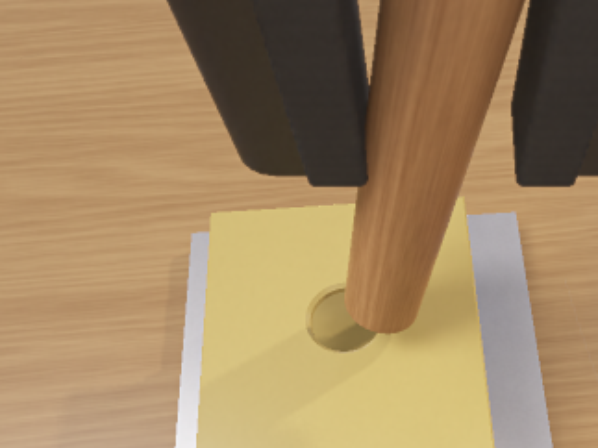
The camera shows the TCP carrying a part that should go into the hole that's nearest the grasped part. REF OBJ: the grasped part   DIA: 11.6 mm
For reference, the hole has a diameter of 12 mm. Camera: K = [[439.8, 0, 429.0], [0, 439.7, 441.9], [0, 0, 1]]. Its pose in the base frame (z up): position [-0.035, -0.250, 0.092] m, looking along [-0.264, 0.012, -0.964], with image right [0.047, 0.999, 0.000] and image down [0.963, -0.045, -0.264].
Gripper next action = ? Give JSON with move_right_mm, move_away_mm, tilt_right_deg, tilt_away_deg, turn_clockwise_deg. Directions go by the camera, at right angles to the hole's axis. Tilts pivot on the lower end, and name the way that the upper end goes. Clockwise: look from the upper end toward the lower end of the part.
{"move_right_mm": -6.3, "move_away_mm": 2.0, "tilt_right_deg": -17, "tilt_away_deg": -6, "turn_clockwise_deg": 0}
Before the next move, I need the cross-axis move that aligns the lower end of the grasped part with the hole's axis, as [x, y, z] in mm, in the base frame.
[-0.6, -6.5, 0.0]
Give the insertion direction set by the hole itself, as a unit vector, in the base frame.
[0.00, 0.00, -1.00]
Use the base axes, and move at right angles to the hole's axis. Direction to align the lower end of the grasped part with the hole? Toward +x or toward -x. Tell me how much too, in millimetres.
-x, 1 mm
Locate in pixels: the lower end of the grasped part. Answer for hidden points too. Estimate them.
(381, 303)
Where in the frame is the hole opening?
(345, 317)
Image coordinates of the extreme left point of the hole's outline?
(309, 325)
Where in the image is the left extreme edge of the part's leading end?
(345, 304)
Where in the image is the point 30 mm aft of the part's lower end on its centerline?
(430, 90)
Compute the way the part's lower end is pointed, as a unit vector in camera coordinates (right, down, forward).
[-0.25, 0.41, 0.88]
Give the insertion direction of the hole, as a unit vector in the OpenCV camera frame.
[0.00, 0.26, 0.96]
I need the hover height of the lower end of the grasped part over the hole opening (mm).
4 mm
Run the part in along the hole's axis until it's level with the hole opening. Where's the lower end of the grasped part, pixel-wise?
(384, 318)
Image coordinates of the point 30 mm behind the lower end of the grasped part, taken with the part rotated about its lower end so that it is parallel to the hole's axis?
(347, 115)
